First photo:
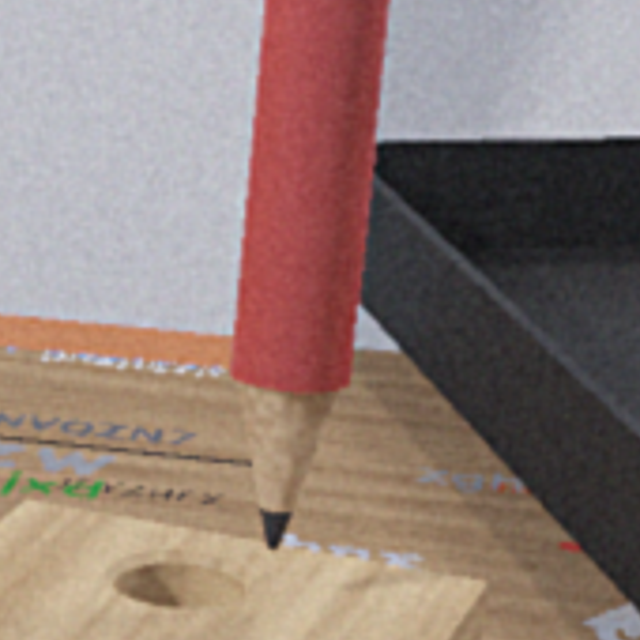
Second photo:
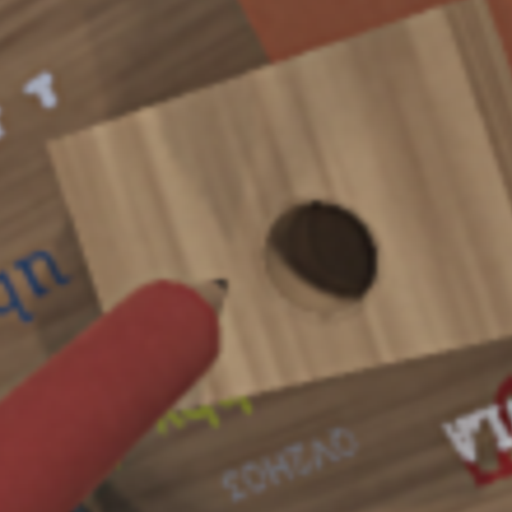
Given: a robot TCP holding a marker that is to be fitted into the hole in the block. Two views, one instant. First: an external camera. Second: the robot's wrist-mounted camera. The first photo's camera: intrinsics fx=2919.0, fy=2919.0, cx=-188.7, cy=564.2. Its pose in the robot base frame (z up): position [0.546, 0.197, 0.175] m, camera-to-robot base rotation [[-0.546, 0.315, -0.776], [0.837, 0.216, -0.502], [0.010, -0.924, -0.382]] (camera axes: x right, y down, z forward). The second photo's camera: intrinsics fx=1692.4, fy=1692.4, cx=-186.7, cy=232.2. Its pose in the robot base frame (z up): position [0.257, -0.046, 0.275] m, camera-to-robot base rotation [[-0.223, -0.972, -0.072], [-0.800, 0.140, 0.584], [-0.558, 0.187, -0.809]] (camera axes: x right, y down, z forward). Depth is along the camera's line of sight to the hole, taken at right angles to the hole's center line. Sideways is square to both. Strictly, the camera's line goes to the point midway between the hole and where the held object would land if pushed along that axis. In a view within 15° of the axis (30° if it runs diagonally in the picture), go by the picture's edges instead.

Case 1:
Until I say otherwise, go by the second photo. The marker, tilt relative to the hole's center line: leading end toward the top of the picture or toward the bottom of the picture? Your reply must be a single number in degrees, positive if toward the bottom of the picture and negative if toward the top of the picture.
-5.3
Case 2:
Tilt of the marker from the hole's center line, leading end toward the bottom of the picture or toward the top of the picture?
up
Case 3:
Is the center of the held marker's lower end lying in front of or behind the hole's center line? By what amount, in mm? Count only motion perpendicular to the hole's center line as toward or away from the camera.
behind, 12.0 mm
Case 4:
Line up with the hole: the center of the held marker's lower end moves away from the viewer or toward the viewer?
toward
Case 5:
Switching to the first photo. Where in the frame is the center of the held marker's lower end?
[272, 549]
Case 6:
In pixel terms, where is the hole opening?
[179, 578]
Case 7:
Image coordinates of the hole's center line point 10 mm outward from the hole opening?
[184, 509]
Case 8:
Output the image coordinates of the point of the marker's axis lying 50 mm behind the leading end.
[310, 168]
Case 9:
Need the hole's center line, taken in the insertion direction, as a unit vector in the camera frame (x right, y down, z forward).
[-0.01, 0.92, 0.38]
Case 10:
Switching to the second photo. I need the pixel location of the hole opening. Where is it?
[317, 259]
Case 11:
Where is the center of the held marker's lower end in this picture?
[222, 283]
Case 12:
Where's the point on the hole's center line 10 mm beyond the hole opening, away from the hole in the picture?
[295, 273]
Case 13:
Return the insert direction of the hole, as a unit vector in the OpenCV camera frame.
[0.56, -0.19, 0.81]
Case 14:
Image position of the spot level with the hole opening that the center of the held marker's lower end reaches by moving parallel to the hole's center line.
[238, 273]
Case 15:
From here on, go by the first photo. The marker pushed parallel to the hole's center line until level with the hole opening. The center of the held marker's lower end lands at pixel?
[269, 598]
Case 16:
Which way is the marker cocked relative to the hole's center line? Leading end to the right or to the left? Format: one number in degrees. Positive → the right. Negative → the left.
-1.4
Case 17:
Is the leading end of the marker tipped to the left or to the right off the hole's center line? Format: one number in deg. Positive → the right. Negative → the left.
-1.4
